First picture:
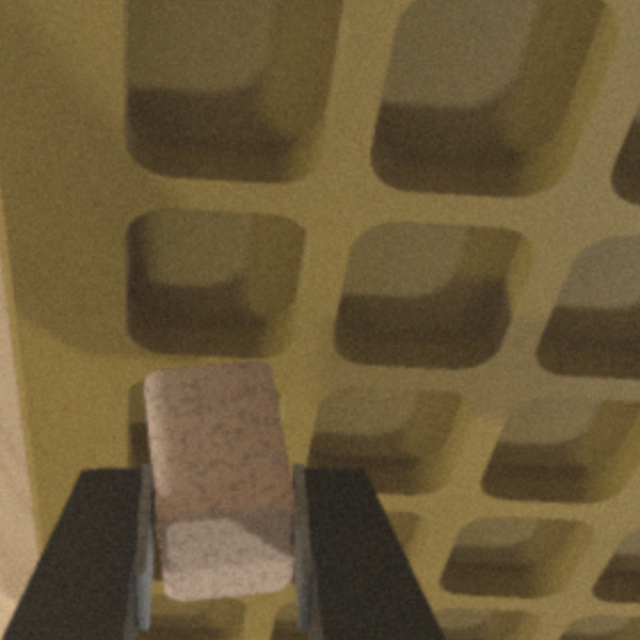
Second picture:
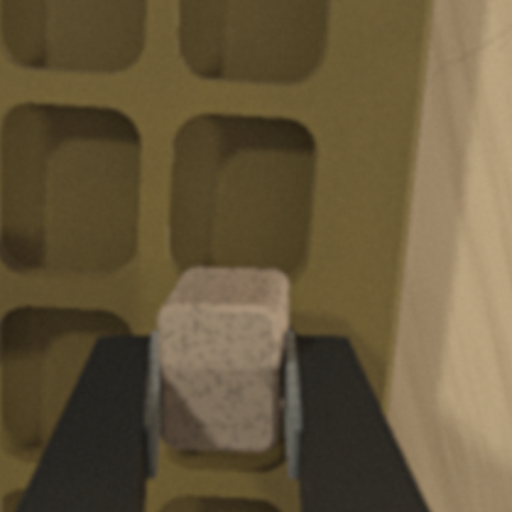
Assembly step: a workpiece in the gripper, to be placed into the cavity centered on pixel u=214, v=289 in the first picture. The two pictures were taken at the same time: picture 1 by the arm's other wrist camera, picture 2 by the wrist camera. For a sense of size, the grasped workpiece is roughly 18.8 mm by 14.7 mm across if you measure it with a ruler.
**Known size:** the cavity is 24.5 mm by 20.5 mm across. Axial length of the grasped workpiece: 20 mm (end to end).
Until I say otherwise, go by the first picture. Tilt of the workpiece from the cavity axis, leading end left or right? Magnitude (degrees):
left, 7.8°
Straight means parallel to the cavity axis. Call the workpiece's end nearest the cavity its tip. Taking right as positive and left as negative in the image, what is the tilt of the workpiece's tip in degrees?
-7.8°
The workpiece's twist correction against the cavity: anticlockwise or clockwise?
The twist correction is clockwise.
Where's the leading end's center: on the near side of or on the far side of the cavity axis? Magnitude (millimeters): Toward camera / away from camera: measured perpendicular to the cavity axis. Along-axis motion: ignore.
far side, 12 mm
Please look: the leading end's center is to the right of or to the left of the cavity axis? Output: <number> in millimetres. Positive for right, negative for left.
0
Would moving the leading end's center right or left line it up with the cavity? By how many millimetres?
0 mm
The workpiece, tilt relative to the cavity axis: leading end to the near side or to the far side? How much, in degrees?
0.0°
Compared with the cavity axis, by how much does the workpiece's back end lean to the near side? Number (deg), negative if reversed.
0.0
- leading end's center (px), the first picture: (209, 410)
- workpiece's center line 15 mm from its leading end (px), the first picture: (223, 517)
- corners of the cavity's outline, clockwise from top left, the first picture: (124, 205), (316, 216), (292, 361), (125, 352)
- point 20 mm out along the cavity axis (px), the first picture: (210, 430)
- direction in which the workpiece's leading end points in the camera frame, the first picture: [-0.12, -0.84, 0.54]
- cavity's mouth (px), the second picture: (229, 395)
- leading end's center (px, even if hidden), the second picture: (235, 333)
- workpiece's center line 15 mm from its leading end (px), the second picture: (222, 367)
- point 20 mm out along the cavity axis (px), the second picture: (233, 447)
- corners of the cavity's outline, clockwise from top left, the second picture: (164, 312), (304, 320), (291, 474), (157, 468)
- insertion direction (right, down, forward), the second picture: [-0.02, -0.31, 0.95]
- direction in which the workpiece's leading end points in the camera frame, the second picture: [0.12, -0.30, 0.95]
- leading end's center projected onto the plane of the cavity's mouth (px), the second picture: (233, 317)
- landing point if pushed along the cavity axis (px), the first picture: (211, 356)
